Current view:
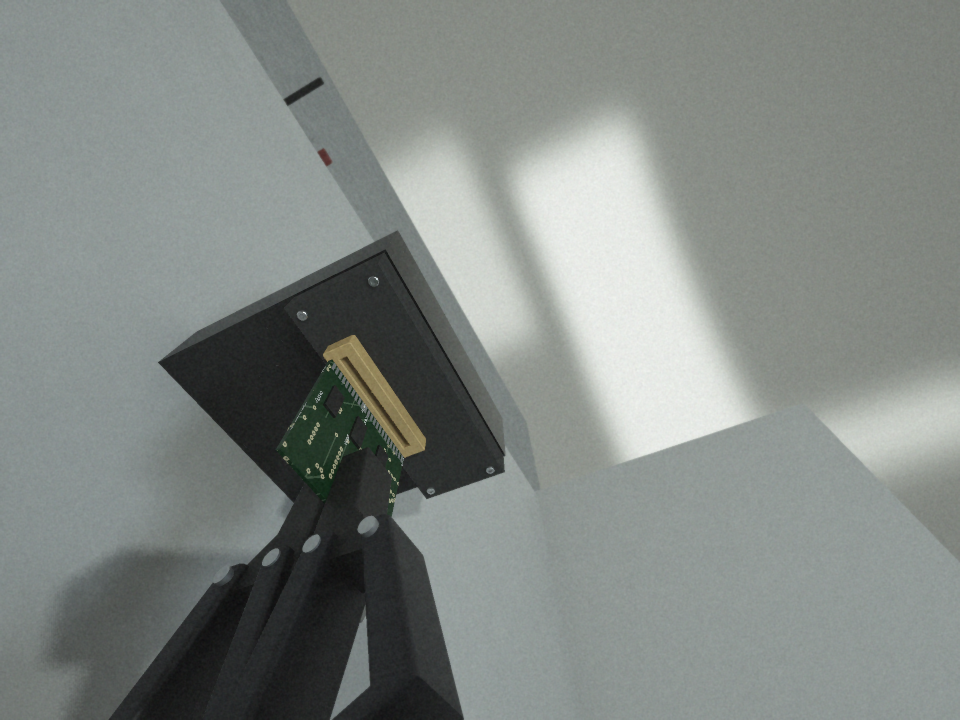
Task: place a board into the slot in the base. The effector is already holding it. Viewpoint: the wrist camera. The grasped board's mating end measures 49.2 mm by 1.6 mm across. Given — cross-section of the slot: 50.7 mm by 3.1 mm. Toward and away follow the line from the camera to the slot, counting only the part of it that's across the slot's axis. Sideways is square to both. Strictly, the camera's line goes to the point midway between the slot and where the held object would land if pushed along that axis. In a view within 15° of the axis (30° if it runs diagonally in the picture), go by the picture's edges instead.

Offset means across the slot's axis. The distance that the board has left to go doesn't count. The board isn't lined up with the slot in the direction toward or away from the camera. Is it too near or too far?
Too near
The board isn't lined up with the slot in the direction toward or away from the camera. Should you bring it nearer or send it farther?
Farther
